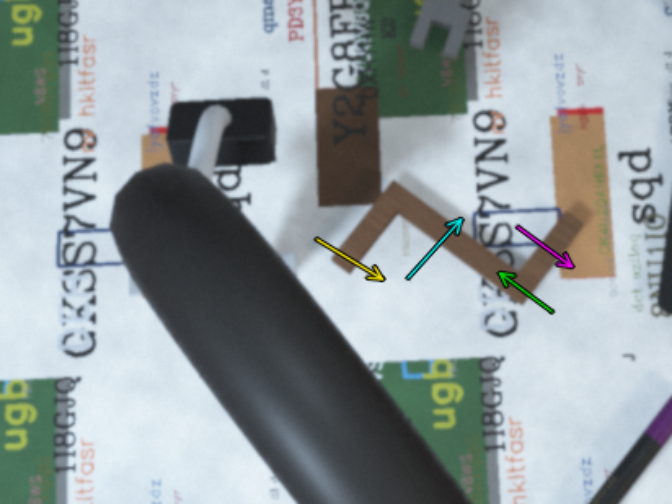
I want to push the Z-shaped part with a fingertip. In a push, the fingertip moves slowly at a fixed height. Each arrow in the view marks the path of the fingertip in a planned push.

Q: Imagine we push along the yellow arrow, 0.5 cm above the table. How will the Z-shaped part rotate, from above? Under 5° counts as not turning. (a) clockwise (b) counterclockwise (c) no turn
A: b
